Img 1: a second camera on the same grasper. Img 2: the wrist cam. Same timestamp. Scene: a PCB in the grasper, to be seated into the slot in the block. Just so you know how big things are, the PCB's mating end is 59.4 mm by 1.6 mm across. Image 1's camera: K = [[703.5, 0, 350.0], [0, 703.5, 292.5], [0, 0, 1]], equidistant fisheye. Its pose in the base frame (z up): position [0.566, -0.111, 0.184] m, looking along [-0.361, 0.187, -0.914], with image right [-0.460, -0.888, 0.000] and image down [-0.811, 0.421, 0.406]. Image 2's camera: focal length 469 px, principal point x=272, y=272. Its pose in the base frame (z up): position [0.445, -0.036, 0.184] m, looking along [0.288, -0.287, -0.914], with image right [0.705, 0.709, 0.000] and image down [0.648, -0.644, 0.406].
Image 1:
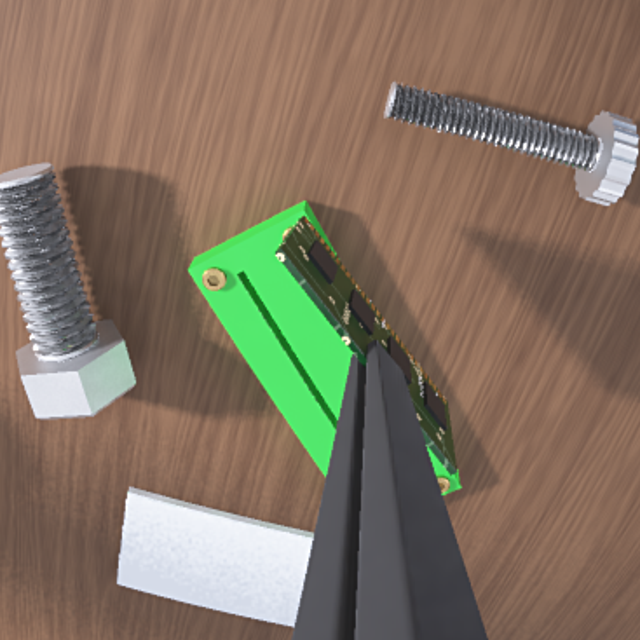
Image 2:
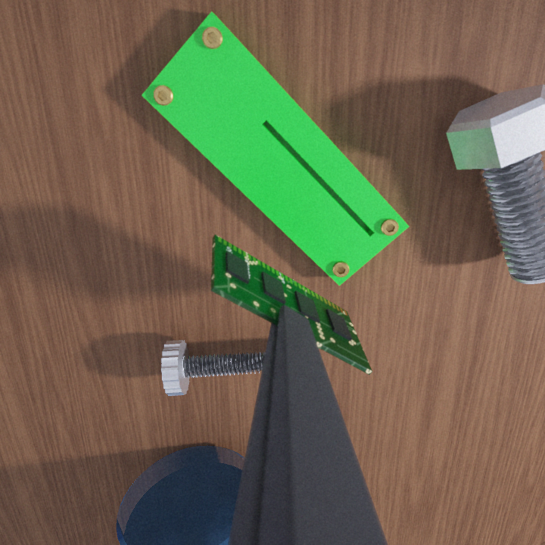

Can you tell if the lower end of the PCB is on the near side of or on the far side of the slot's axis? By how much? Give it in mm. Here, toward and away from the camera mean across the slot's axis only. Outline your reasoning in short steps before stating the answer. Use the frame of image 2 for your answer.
Image 2: leading end at x=283, y=276, slot at x=320, y=181
Image 1: leading end at x=376, y=313, slot at x=294, y=359
Let g be the gap along the axis, d the offset away from image 2's camera, and s the offset to the right in image 2
s ≈ -19.6 mm
In image 2 it looks 25.8 mm out along the axis: 0.24 g + 0.95 d + 0.22 s = 25.8
In image 1 it looks -13.9 mm out along the axis: 0.5 g - 0.87 d + 0.05 s = -13.9
Solving: g = 20.4 mm, d = 26.6 mm
Answer: Far side, 26.6 mm
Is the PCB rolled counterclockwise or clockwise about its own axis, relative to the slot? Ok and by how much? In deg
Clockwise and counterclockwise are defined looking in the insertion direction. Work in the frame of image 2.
Counterclockwise, 10 deg
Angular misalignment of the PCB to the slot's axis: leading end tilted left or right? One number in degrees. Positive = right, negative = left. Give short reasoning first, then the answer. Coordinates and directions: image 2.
Leading end at x=283, y=276
20 mm back along its center line: x=291, y=307
If it were straight, that would be at x=285, y=302
The difference has a component of 4.8 px right
At about 3.09 px/mm, that's 4.8 / 3.09 = 1.6 mm
Its back end leans asin(1.6 / 20) = 5° that way, so its leading end points left
Answer: -5
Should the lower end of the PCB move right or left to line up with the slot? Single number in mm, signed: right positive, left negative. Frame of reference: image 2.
19.6
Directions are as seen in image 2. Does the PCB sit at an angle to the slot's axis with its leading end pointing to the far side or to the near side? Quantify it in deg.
Near side, 7 deg
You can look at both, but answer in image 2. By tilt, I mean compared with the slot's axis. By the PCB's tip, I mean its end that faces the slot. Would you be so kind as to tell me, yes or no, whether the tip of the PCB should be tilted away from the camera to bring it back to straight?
Yes
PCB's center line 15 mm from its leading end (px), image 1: x=374, y=334
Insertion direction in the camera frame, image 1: [0.00, -0.41, 0.91]
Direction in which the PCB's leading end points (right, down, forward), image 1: [0.07, -0.29, 0.95]
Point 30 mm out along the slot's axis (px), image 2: x=329, y=203
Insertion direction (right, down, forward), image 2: [0.00, -0.41, 0.91]
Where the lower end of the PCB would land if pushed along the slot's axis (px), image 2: x=282, y=255
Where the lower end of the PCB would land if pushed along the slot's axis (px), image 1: x=373, y=280
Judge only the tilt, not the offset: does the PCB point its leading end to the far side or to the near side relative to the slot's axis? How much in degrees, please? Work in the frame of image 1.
Far side, 7 deg
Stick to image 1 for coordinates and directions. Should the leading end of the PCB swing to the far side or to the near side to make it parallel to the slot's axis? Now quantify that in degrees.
Near side, 7 deg
